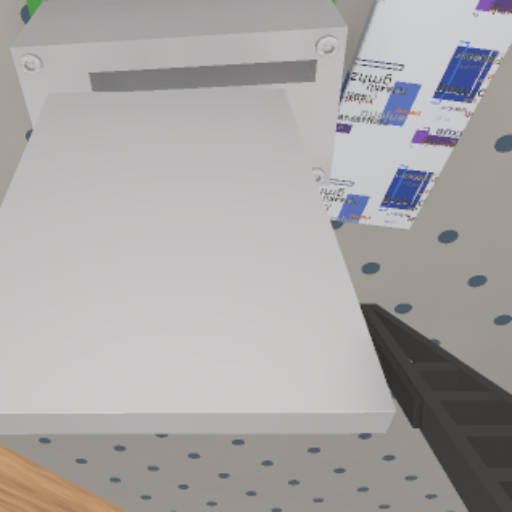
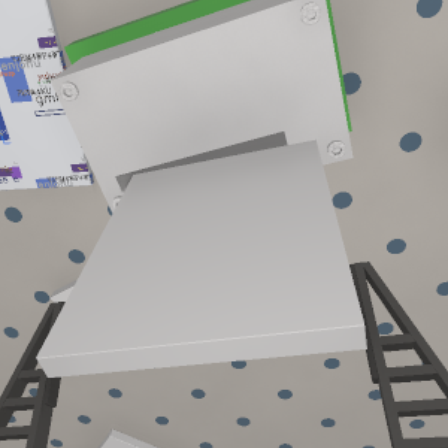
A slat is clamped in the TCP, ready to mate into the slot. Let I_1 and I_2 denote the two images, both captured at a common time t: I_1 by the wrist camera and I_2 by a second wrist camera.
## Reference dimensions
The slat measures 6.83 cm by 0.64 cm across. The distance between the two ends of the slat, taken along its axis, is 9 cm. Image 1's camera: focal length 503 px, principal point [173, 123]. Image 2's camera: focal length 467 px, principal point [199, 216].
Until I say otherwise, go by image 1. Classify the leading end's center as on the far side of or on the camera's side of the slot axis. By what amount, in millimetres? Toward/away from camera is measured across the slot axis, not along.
2.1 mm to the far side

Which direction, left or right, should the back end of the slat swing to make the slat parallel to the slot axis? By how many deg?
2° left

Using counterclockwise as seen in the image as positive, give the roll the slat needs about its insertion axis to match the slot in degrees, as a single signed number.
3

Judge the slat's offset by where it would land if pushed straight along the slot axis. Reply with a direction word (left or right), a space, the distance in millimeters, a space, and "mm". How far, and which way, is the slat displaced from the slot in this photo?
left 10.3 mm

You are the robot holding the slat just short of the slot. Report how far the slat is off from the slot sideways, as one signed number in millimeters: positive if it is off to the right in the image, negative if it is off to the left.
-10.3 mm
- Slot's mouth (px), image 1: [201, 77]
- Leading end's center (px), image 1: [166, 99]
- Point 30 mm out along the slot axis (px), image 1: [202, 133]
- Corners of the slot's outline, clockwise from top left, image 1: [88, 72], [317, 59], [315, 81], [92, 93]
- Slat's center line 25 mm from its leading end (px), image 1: [164, 151]
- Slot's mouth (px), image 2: [198, 163]
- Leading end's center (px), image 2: [222, 165]
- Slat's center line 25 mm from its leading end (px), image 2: [217, 198]
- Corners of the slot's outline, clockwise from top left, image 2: [115, 176], [284, 131], [288, 149], [122, 192]
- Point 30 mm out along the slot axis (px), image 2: [191, 199]
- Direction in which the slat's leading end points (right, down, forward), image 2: [0.11, -0.52, 0.85]
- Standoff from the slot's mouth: 10.7 mm
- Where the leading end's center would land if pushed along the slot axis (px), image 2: [223, 154]
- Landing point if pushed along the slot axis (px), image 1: [167, 82]
